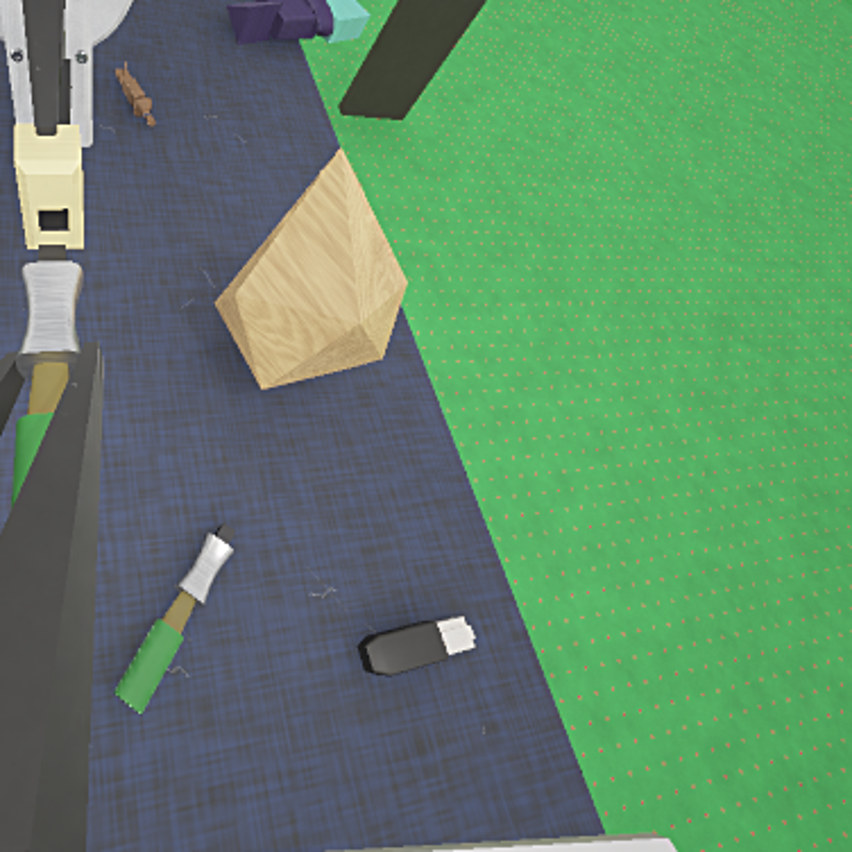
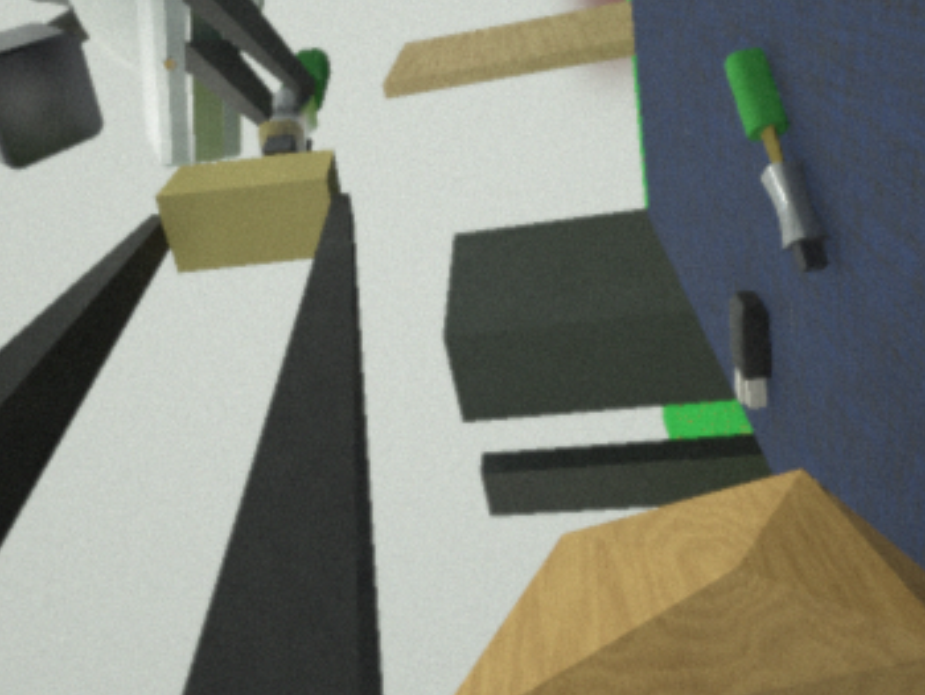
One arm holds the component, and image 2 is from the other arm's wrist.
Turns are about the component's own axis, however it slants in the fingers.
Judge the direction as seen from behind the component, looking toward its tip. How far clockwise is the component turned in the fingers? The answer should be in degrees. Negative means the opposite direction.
11.7
